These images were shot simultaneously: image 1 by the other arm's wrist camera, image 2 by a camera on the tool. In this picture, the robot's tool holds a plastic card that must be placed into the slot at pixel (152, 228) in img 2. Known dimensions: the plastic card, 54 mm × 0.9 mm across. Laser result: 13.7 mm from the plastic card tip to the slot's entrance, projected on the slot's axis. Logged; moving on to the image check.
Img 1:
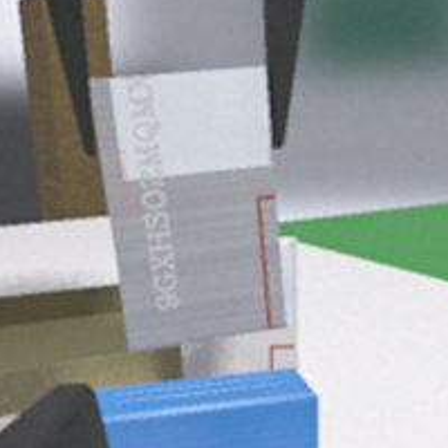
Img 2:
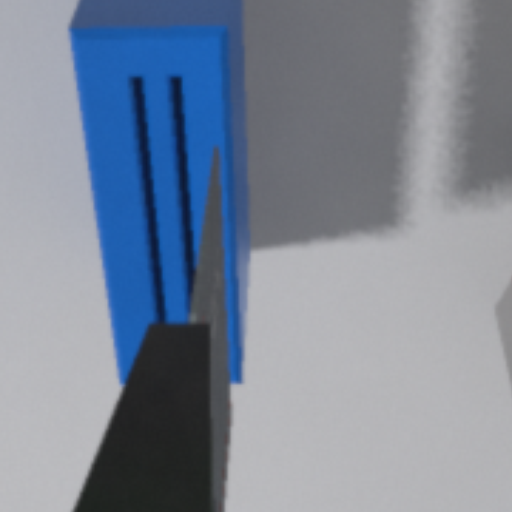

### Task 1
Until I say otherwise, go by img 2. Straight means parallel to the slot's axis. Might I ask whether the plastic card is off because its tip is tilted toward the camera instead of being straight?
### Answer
No
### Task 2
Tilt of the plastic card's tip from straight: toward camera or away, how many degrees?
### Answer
Away, 3°
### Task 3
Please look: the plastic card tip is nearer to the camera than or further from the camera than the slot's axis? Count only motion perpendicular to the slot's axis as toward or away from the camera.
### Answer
further
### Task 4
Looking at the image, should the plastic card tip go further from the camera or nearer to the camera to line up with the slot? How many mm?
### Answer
nearer, 3 mm
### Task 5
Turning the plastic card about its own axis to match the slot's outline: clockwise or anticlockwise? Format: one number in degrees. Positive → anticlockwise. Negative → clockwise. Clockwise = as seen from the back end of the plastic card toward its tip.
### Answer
0
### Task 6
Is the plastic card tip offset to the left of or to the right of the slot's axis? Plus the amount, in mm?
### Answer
right, 15 mm
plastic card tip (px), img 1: [209, 339]
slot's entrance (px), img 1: [201, 393]
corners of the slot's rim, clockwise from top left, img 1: [116, 402], [280, 383], [281, 385], [117, 404]
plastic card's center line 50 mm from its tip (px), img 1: [192, 191]
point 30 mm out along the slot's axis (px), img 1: [196, 304]
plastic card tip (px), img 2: [223, 294]
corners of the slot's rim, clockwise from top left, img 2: [132, 82], [142, 82], [169, 349], [160, 349]
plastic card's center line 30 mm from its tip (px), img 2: [214, 384]
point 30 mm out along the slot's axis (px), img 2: [136, 317]
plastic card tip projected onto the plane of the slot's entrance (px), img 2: [227, 256]
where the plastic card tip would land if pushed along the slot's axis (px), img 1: [211, 377]
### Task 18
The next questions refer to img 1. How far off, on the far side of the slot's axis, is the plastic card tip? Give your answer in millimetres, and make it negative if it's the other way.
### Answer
15
